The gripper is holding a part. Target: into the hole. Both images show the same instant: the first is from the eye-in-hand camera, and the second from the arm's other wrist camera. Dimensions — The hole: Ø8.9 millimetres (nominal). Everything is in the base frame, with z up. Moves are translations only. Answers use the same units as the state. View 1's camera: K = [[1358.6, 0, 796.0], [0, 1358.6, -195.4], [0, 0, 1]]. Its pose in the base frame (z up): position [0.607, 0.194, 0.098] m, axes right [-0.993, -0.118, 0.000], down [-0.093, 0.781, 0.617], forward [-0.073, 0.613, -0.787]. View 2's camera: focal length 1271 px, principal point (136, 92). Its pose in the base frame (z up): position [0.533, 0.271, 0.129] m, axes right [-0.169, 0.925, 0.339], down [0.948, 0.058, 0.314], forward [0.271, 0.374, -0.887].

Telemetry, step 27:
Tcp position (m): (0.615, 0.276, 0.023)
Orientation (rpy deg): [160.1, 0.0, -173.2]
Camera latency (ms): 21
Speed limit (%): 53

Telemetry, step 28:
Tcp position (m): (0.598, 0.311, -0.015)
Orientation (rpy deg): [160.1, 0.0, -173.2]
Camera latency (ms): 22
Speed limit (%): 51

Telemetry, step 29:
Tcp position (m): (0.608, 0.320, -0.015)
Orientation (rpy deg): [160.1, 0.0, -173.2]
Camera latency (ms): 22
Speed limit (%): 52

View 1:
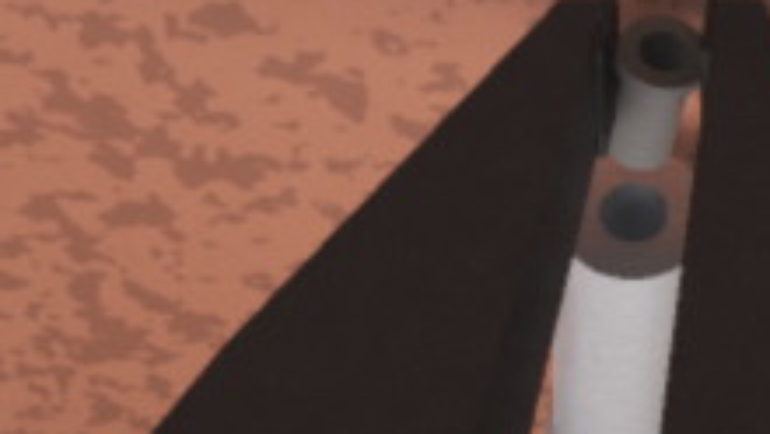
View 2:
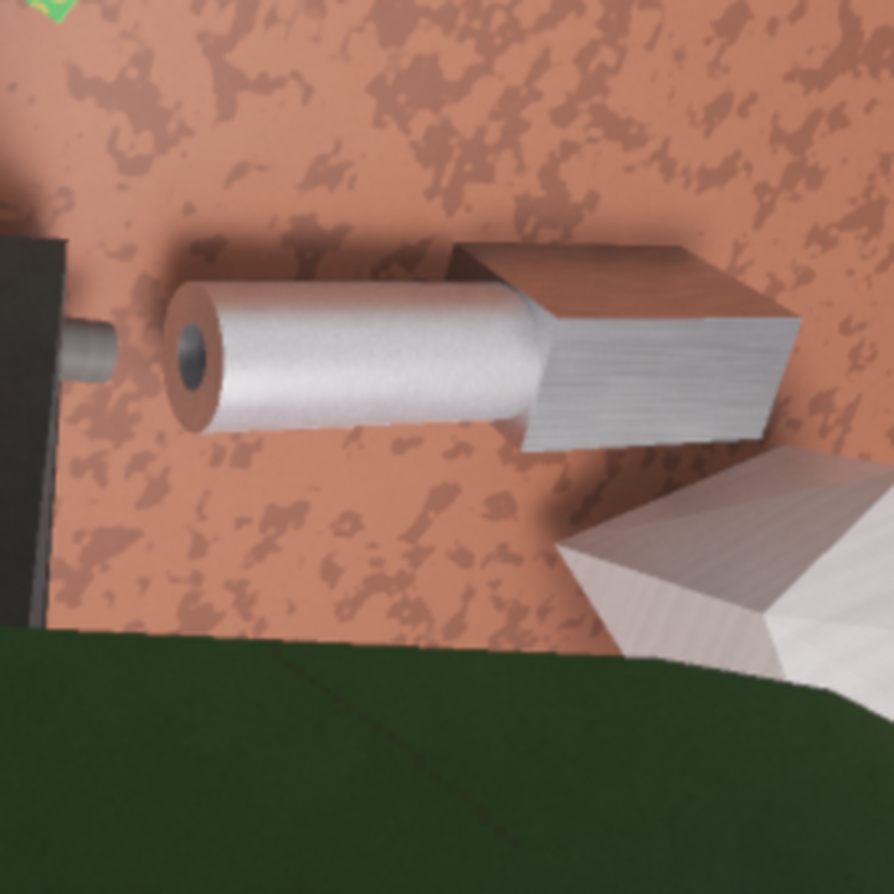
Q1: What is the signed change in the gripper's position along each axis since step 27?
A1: (-0.007, 0.044, -0.038)

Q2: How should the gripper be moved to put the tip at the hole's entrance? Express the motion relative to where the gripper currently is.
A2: (0.000, 0.012, 0.002)
